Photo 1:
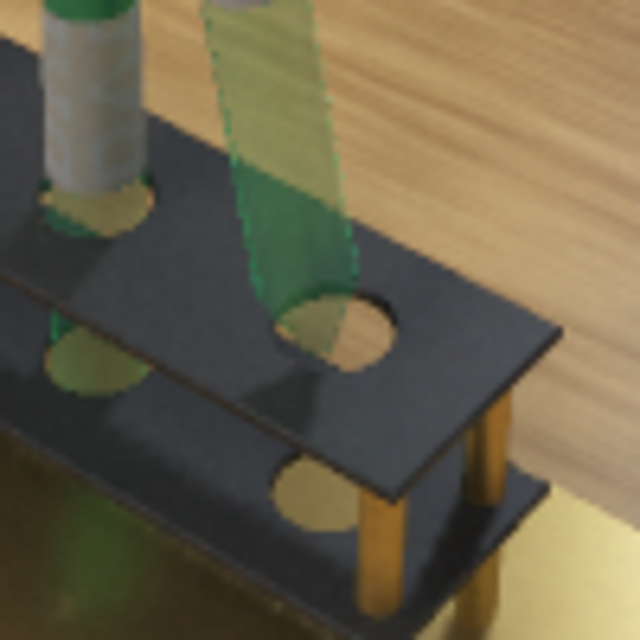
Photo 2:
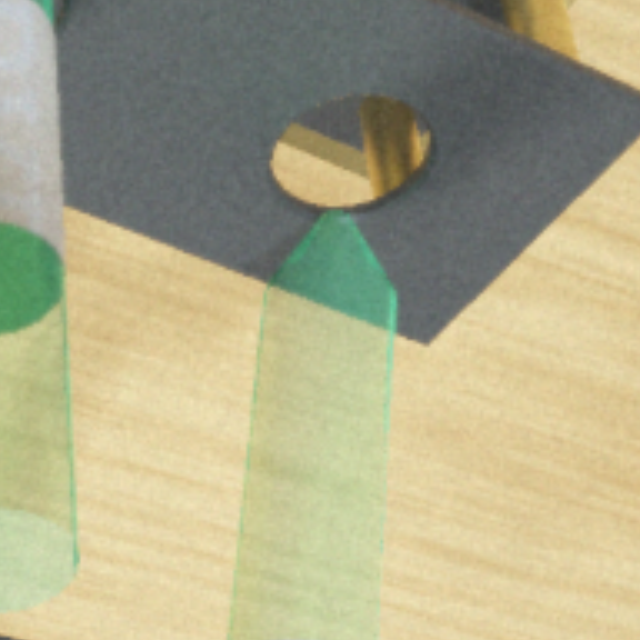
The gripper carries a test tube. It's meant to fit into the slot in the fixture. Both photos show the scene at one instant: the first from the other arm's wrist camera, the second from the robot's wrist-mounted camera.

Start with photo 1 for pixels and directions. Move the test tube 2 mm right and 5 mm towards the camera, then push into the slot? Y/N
No. That move goes the wrong way. Swing the test tube's rear end 9 degrees right and 3 degrees towards the camera, pivoting on its tip. Shift the test tube 2 mm right and 5 mm away from the camera. Then push it straight in.
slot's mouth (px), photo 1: (334, 326)
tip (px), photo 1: (319, 349)
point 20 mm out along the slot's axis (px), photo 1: (338, 183)
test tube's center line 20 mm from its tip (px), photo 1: (292, 199)
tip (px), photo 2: (335, 222)
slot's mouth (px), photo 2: (351, 161)
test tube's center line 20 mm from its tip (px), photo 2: (321, 398)
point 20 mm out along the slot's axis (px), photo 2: (380, 343)
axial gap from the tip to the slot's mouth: 2 mm
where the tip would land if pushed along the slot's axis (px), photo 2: (333, 209)
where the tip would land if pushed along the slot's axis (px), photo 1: (319, 360)
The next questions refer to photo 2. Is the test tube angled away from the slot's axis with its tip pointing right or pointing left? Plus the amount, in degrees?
9 degrees right
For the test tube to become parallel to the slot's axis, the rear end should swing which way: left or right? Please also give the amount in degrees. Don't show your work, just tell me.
9 degrees right
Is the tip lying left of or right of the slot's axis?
left
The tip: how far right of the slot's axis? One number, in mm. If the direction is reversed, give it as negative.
-2
